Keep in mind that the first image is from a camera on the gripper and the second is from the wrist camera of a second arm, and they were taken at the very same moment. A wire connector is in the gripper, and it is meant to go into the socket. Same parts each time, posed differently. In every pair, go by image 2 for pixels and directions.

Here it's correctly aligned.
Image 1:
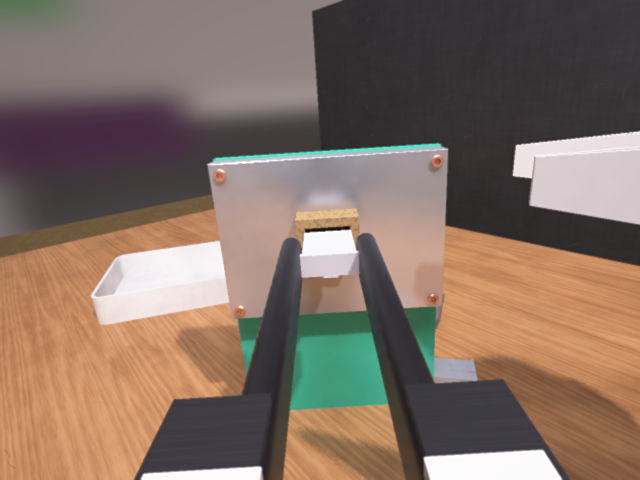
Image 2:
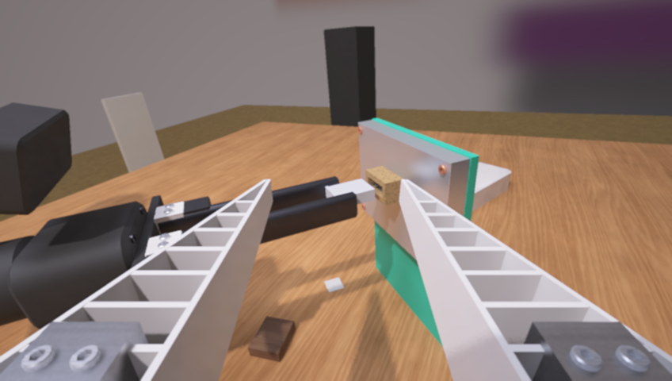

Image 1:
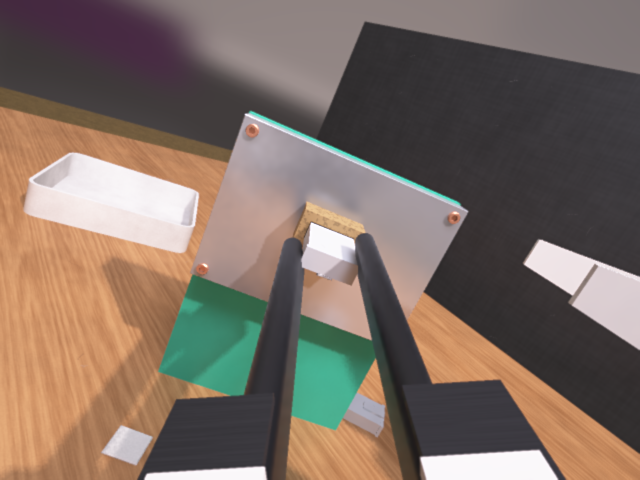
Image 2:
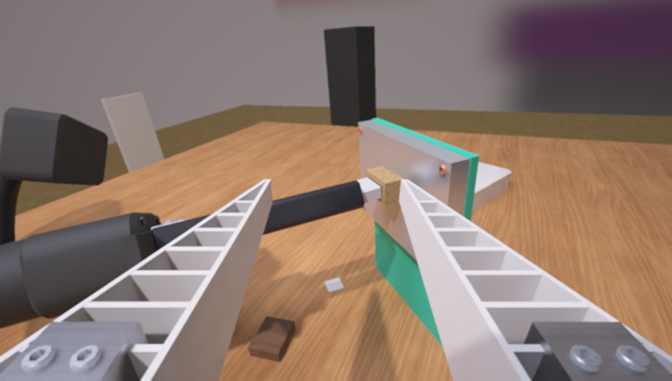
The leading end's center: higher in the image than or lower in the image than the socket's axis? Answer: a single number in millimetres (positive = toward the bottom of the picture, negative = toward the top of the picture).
0.0
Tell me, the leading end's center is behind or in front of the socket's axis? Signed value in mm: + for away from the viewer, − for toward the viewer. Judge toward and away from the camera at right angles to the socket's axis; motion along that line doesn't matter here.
0.0
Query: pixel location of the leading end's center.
(374, 187)
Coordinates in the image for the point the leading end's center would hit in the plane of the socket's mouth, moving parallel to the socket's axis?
(375, 187)
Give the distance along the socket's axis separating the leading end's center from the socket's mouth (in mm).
0.4 mm

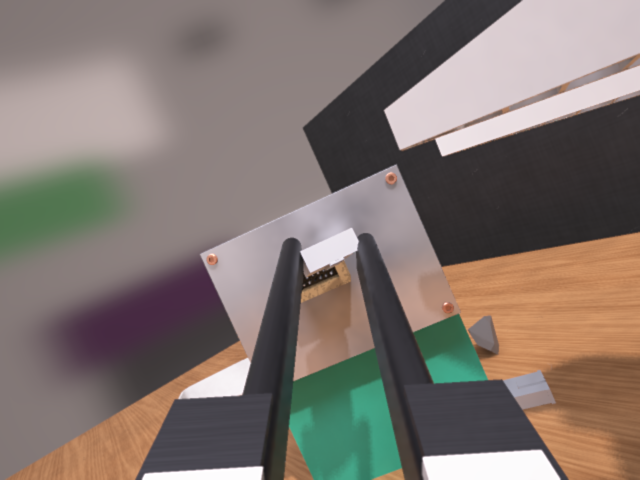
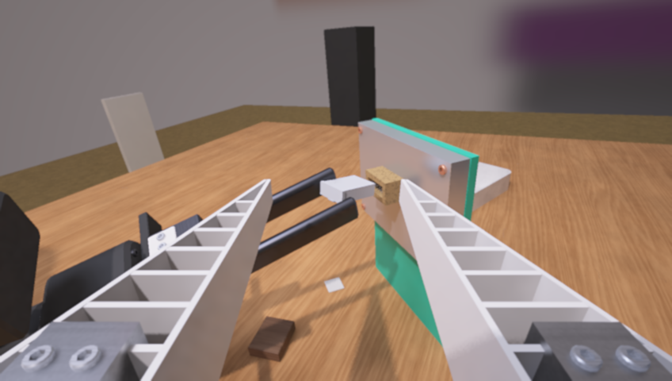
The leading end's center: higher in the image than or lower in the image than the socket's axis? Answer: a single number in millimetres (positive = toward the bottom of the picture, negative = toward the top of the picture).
-3.4
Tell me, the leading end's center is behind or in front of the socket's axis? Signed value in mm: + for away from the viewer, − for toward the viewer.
-11.0
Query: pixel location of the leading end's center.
(364, 185)
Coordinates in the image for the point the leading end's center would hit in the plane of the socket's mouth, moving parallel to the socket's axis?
(380, 181)
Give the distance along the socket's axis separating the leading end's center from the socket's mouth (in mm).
12.9 mm
